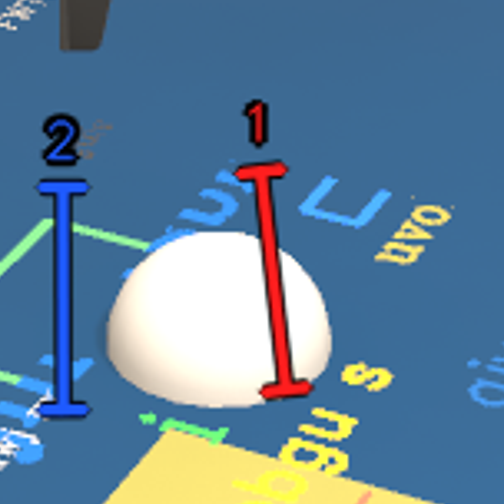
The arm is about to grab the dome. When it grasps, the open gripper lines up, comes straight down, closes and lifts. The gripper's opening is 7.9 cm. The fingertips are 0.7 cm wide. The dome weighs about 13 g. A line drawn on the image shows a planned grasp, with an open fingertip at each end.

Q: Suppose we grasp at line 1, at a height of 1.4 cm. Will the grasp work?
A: No.
